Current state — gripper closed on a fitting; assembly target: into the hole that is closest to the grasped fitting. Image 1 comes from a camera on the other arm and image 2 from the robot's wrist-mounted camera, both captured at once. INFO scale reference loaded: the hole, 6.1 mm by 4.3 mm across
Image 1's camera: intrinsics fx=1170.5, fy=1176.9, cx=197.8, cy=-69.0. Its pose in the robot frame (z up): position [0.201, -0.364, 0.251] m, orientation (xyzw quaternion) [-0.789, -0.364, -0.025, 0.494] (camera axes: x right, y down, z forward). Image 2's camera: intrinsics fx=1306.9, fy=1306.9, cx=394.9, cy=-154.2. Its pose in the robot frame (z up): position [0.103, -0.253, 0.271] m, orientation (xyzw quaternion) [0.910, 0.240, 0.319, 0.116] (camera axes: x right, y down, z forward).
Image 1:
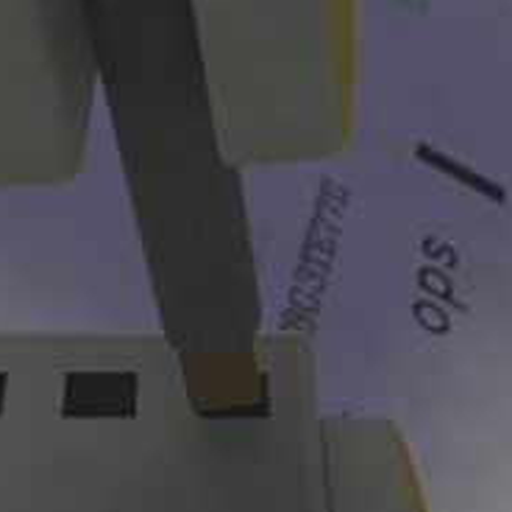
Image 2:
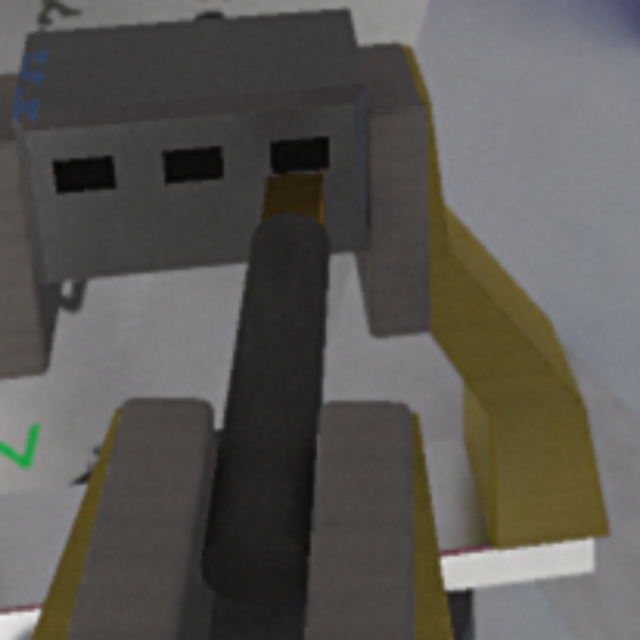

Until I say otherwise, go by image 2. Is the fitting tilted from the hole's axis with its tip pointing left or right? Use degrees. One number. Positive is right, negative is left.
+8
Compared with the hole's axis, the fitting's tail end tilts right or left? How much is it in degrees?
Left, 8 degrees
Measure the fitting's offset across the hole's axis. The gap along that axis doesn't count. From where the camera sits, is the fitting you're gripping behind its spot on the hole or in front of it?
Behind
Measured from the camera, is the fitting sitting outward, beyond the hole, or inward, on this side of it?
Outward
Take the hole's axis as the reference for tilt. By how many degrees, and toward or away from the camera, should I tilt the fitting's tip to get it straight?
2 degrees, toward the camera.
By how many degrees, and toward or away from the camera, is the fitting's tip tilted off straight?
2 degrees, away from the camera.
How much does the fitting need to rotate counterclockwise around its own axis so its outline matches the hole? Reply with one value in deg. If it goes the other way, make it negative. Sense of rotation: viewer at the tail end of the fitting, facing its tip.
-3
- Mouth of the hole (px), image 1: (232, 394)
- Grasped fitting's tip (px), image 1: (225, 386)
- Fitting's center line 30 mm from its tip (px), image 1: (168, 101)
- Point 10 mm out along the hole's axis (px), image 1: (234, 316)
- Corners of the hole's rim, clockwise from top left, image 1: (195, 372), (267, 372), (270, 418), (195, 418)
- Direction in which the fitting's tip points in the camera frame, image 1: [0.14, 0.84, 0.53]
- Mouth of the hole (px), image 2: (299, 155)
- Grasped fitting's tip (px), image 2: (296, 188)
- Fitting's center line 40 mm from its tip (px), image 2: (260, 535)
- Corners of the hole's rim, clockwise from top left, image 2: (269, 141), (328, 136), (329, 169), (271, 174)
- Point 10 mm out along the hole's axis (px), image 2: (307, 220)
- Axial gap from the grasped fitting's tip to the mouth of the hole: 3.3 mm
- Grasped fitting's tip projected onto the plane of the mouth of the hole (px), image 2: (294, 168)
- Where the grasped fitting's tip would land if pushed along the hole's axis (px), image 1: (225, 411)
